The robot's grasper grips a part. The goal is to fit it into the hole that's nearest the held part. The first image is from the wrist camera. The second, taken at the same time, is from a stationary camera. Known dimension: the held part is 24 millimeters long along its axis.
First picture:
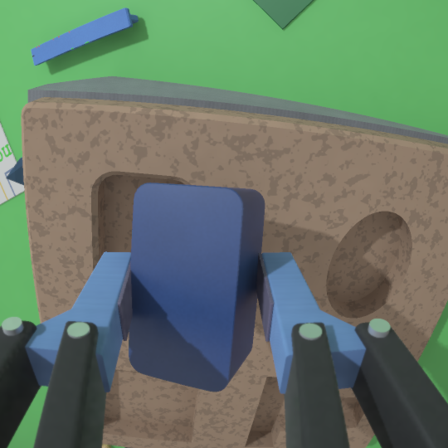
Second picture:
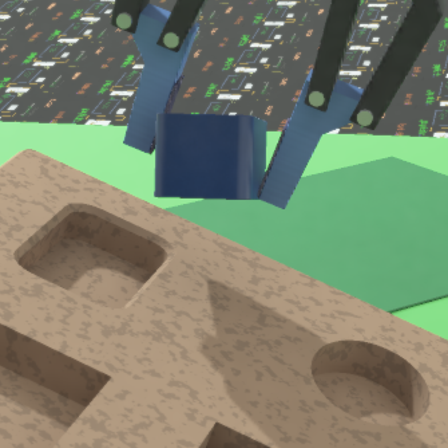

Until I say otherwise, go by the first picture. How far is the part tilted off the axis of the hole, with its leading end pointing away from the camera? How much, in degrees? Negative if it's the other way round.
18.1
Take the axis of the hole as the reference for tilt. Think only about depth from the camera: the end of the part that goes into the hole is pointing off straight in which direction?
Away from the camera
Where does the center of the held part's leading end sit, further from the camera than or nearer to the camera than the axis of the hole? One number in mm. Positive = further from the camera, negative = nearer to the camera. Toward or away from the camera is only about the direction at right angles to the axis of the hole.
-12.3
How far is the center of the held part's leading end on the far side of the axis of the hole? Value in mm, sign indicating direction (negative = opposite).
-12.3
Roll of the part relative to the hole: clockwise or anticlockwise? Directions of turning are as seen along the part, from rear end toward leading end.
Anticlockwise
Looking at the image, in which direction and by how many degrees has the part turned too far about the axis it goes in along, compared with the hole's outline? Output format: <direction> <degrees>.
counterclockwise 5.8
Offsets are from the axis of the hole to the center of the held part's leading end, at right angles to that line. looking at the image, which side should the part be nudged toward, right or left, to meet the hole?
left
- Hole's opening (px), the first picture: [142, 251]
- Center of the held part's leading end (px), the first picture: [212, 272]
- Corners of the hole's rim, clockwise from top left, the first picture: [96, 174], [194, 183], [182, 315], [99, 306]
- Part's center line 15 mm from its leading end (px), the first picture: [194, 283]
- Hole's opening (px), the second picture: [97, 253]
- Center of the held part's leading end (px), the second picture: [211, 198]
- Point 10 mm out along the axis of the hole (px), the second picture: [107, 225]
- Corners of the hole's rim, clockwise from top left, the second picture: [12, 260], [78, 201], [175, 246], [117, 310]
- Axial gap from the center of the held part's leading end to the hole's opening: 27.4 mm
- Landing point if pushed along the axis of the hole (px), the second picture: [181, 275]
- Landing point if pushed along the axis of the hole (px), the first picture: [211, 231]
